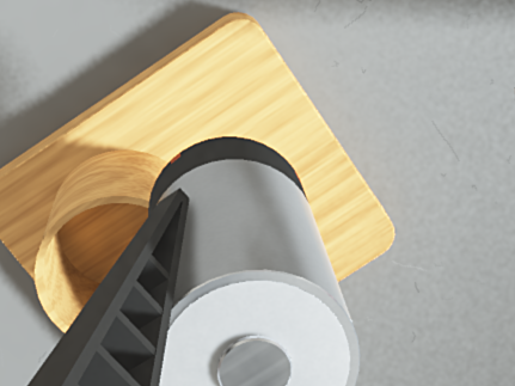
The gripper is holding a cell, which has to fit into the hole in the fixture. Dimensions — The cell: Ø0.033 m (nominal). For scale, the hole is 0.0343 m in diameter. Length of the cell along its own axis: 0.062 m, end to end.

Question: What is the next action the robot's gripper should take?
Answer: Tilt the cell's tail end 3.1° nearer to the camera, pivoting on its tip. Shift the cell 23.1 mm to the left and 18.7 mm further from the camera. Then slide it straight in.
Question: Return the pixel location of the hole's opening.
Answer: (120, 275)
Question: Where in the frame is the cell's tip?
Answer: (227, 210)
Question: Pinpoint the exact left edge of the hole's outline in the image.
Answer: (42, 277)
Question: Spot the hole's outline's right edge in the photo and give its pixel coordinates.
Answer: (197, 273)
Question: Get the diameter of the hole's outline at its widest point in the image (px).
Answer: 155
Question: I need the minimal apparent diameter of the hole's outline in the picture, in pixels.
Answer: 141
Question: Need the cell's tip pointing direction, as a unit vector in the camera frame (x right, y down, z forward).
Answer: [-0.10, -0.35, 0.93]
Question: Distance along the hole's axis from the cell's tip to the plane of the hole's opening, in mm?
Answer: 9.8 mm
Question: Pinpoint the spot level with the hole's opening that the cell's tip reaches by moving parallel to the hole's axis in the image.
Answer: (225, 194)
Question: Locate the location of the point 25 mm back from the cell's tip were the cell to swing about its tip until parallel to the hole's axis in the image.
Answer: (235, 256)
